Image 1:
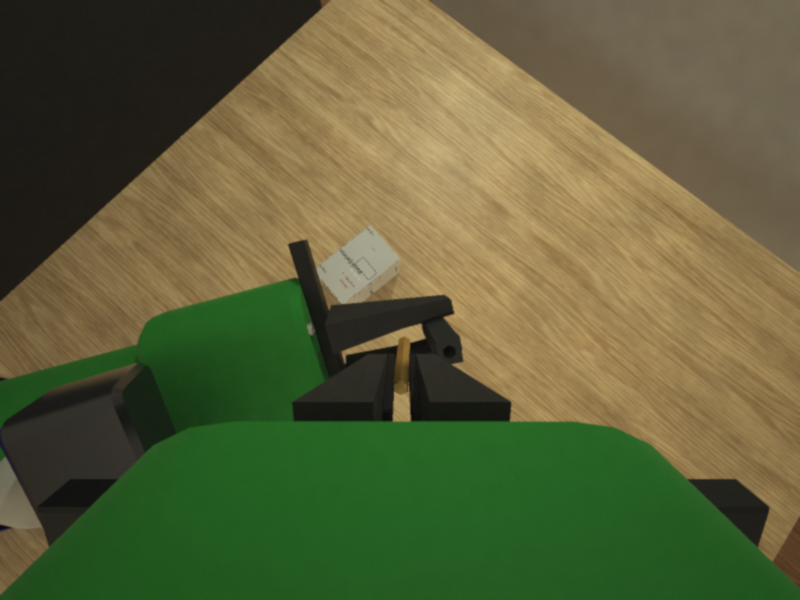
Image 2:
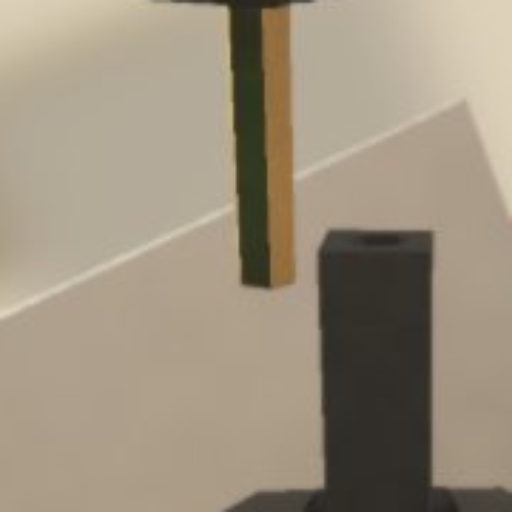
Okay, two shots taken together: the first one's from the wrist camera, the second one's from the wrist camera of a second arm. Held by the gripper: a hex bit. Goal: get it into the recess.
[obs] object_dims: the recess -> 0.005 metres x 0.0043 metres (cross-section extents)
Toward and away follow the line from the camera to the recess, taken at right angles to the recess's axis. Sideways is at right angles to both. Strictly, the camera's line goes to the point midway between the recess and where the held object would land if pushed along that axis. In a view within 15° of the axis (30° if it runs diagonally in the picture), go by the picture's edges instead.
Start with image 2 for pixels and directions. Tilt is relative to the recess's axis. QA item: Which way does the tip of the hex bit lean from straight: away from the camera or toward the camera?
The tip leans 7° away from the camera.
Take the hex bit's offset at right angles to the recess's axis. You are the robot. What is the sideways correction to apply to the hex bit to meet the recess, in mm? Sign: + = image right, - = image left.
+8.3 mm
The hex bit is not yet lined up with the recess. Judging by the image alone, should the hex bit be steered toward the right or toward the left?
Toward the right
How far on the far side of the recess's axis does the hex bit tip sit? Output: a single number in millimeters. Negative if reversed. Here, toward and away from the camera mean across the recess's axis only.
-13.4
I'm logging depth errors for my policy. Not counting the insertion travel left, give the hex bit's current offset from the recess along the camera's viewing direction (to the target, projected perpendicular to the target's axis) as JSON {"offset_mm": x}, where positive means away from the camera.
{"offset_mm": -13.4}
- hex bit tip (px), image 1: [404, 341]
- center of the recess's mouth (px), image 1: [449, 352]
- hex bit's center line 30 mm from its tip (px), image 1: [400, 384]
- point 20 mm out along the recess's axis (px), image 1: [464, 375]
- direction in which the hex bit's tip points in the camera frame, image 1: [0.04, -0.24, 0.97]
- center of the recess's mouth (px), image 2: [377, 240]
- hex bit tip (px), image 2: [266, 280]
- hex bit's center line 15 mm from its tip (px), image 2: [258, 56]
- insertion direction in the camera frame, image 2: [0.01, 0.95, 0.31]
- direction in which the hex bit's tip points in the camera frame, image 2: [-0.02, 0.90, 0.43]
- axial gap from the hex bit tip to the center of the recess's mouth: 0.3 mm
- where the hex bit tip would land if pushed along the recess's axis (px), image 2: [266, 285]
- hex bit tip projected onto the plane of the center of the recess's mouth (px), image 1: [404, 341]
